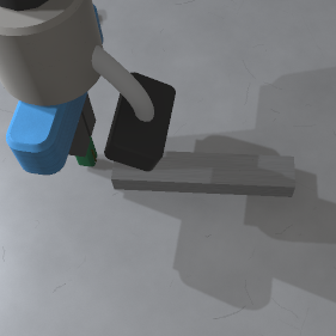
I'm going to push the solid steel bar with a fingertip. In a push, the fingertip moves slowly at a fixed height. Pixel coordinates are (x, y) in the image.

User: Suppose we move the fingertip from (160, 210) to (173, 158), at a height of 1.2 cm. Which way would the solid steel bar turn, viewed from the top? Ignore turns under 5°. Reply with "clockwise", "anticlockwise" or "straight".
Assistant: clockwise

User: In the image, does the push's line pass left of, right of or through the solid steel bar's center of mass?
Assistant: Left of it

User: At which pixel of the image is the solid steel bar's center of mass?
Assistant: (203, 173)
